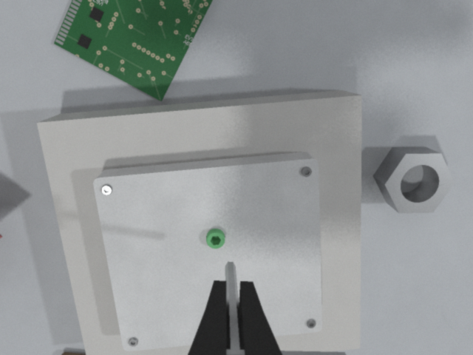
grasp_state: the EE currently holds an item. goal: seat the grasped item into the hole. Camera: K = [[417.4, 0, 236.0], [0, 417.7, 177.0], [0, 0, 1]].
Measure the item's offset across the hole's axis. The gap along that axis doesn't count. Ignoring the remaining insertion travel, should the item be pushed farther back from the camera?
Yes.

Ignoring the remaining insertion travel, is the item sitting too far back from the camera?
No.

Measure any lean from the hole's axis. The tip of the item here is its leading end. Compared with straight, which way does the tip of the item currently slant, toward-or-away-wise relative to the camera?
Away from the camera

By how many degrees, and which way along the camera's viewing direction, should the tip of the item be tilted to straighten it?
11° toward the camera

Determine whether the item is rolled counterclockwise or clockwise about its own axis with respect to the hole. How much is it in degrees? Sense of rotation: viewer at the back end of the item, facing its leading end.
Unclear from this view: somewhere between 21° clockwise and 8° counterclockwise. A closer look or another angle would help.

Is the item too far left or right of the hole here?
right

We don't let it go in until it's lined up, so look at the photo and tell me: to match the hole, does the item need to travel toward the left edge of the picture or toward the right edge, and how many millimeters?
Toward the left edge, 5 mm
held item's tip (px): (230, 265)
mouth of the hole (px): (215, 240)
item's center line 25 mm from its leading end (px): (231, 288)
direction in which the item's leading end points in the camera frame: [-0.03, -0.08, 1.00]
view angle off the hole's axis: 25°
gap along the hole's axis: 26 mm
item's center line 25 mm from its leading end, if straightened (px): (233, 302)
